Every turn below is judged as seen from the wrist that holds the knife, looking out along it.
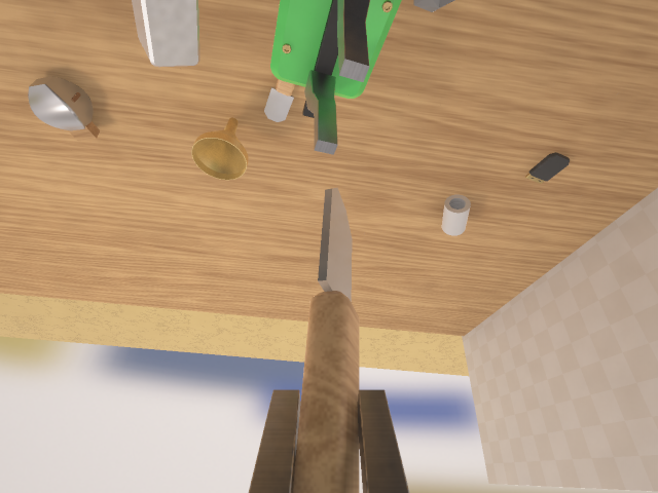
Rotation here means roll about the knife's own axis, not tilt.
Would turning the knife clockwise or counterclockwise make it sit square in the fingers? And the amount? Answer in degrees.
clockwise, 16°
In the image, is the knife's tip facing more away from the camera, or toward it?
away
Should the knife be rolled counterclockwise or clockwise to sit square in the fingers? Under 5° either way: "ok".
clockwise
